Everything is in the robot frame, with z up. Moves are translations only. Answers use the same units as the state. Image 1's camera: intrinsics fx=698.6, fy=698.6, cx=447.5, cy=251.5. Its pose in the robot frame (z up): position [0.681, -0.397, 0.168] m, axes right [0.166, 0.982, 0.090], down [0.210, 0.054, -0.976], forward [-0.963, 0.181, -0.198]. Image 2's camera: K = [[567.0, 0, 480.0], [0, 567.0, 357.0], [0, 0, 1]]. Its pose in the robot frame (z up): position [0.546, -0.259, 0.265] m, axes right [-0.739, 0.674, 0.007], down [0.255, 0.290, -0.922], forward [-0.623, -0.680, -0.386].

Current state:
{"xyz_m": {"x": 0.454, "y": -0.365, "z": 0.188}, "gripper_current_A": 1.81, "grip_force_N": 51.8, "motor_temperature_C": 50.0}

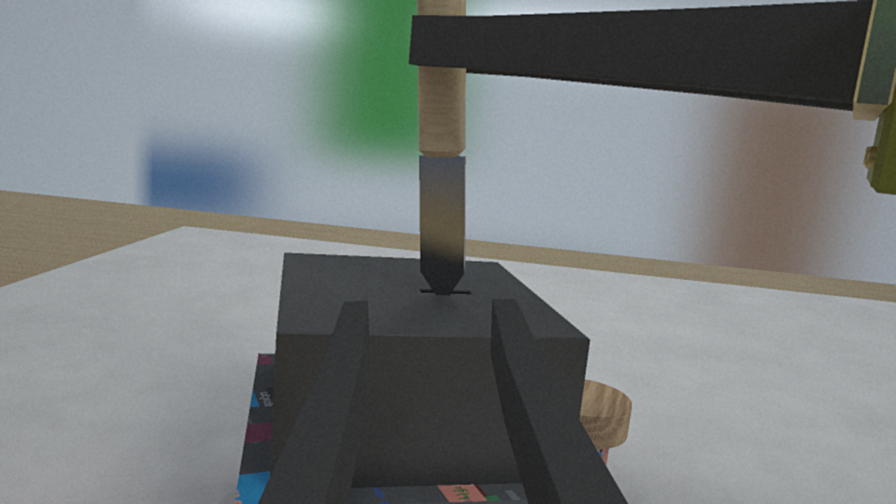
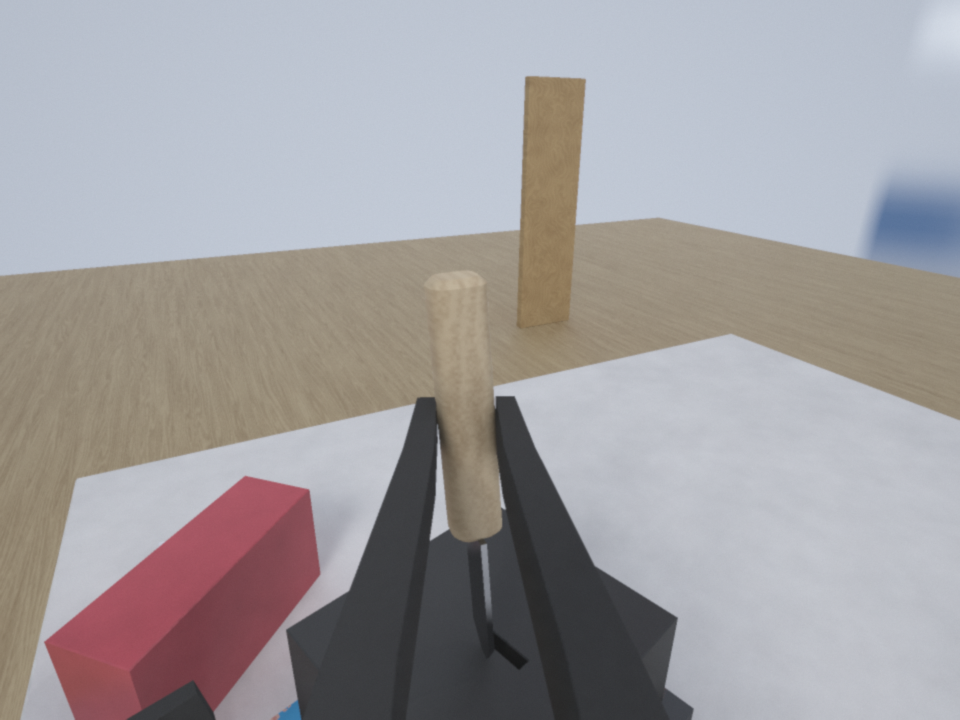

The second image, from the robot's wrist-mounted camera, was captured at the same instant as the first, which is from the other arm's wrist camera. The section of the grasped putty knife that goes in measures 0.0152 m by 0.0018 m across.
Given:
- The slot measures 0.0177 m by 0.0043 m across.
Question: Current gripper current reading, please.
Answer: 1.81 A
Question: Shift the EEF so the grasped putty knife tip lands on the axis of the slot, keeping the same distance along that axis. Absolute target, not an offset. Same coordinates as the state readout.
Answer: {"x": 0.448, "y": -0.363, "z": 0.188}
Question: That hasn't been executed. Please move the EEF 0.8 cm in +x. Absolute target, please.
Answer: {"x": 0.462, "y": -0.365, "z": 0.188}
